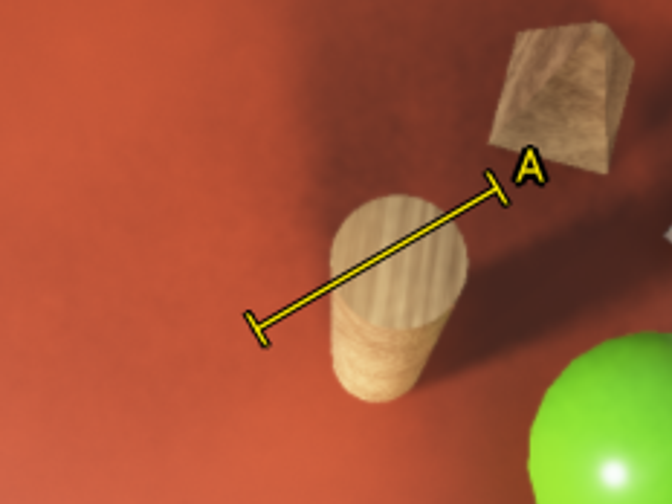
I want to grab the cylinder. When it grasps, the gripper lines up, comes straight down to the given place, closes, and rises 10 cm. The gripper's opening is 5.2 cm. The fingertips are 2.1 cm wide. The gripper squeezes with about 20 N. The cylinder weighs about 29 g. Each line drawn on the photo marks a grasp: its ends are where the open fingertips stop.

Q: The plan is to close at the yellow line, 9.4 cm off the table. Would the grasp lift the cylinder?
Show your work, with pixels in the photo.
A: Open fingertips: (256, 329) and (497, 188)
Way in: clear.
The fingers overlap it by 2.1 cm from their tips.
Width at the pads: 2.1 cm
Once gripped, the pads press on it about 10° from head-on.
Weight: about 29 g
Center of mass: (386, 319), 0.5 cm horizontally from the middle of where it's gripped
The pads can hold that.
Answer: Yes
